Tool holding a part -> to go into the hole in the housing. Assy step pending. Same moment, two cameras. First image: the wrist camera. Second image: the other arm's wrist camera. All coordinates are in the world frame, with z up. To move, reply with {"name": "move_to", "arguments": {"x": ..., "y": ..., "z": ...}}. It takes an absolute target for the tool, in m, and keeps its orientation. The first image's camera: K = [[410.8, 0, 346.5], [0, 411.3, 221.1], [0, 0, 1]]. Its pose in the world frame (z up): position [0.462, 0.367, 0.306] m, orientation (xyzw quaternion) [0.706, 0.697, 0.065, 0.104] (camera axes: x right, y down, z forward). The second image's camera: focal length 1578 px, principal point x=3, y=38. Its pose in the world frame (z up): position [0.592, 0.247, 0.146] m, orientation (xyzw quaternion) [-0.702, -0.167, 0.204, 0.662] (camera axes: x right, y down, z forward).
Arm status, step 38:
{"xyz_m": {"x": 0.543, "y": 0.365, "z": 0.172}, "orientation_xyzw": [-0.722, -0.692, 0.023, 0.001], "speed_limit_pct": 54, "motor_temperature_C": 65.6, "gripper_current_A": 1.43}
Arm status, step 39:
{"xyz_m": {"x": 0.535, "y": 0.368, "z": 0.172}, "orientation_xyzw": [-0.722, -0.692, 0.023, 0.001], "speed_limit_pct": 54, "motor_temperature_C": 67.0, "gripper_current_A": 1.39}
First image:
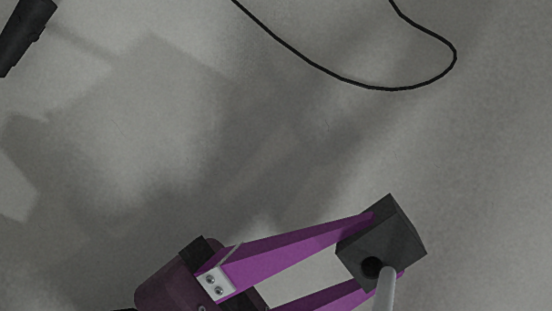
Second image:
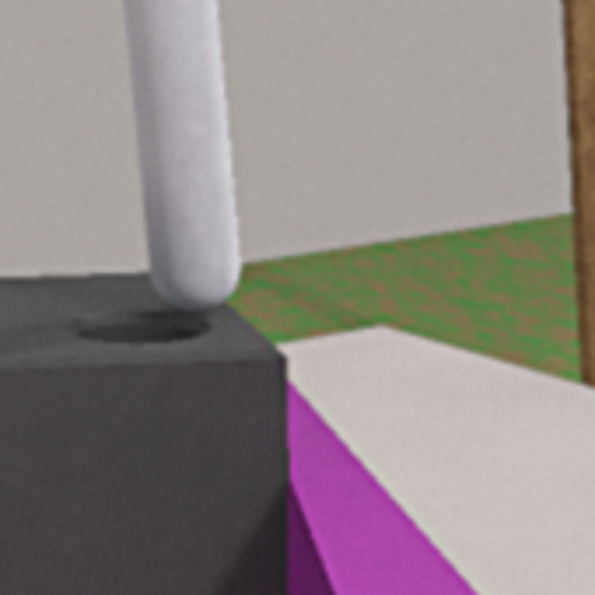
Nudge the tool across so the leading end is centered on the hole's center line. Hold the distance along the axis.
{"name": "move_to", "arguments": {"x": 0.533, "y": 0.360, "z": 0.172}}
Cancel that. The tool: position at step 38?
{"x": 0.543, "y": 0.365, "z": 0.172}
